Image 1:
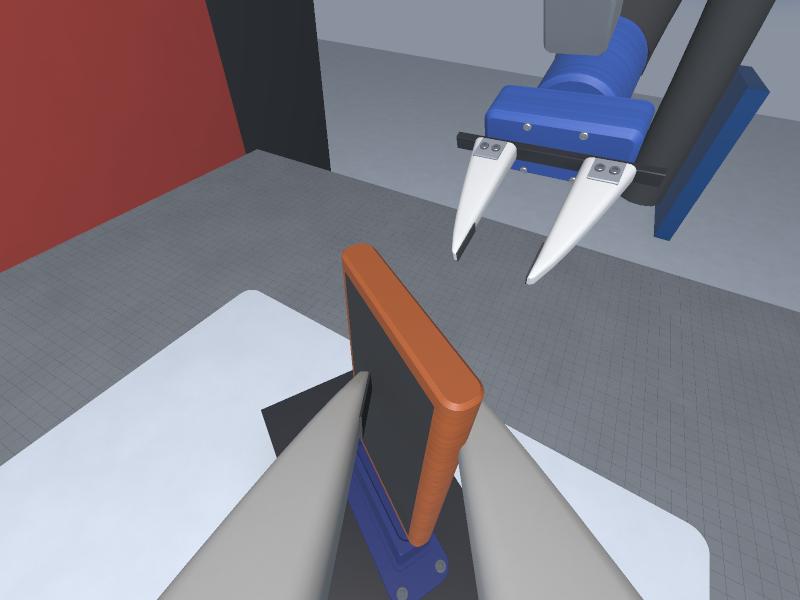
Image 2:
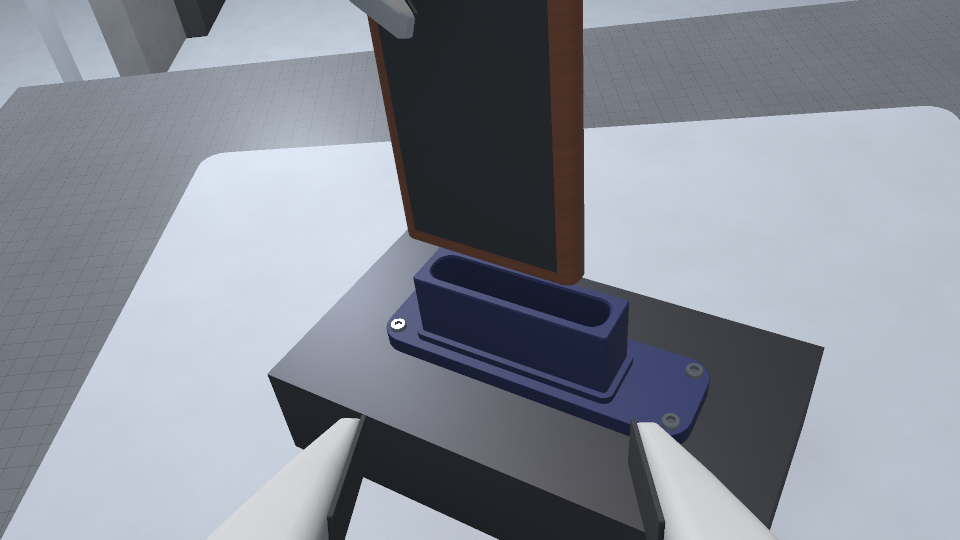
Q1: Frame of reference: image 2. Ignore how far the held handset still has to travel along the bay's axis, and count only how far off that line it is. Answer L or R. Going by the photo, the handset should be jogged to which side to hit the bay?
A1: R
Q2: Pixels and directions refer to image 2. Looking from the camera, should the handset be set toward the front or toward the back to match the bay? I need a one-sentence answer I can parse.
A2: It should be set toward the front.
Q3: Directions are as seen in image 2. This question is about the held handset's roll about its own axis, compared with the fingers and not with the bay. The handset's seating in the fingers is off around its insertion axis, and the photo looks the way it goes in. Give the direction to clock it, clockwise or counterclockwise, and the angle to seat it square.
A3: clockwise, 30.3°
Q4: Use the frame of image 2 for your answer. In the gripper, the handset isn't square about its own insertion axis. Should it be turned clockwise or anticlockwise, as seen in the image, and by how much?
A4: clockwise, 30.3°
